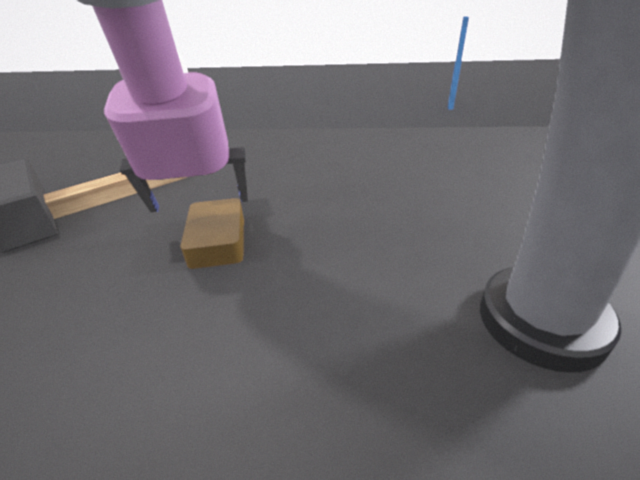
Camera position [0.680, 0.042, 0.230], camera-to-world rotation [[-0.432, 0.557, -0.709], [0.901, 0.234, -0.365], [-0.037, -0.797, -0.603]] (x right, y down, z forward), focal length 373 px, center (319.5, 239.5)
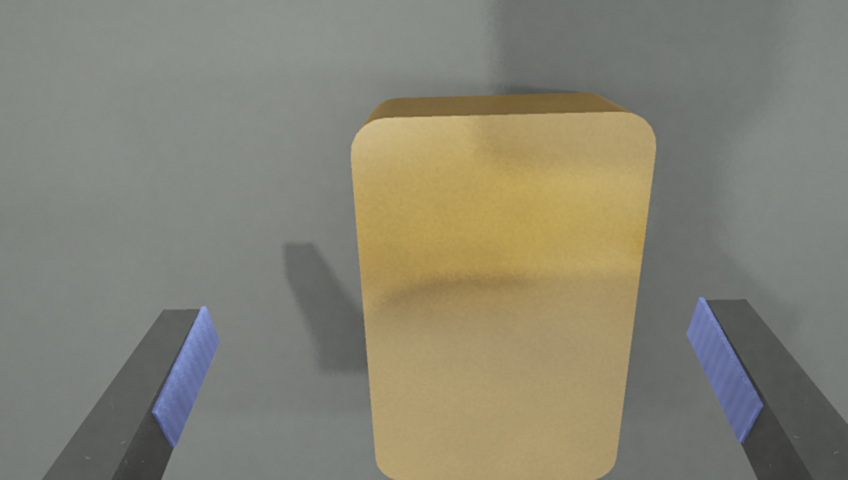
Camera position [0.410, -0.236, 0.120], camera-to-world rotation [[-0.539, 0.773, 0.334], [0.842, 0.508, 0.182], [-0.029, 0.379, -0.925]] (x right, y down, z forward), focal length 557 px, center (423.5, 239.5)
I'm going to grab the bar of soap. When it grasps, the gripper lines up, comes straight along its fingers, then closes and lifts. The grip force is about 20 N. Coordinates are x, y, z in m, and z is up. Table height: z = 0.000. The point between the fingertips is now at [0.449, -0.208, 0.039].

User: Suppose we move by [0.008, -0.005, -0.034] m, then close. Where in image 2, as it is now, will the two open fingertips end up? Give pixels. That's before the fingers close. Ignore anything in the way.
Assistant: [235, 260] and [588, 253]

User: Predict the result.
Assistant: A finger hits the bar of soap on the way in.
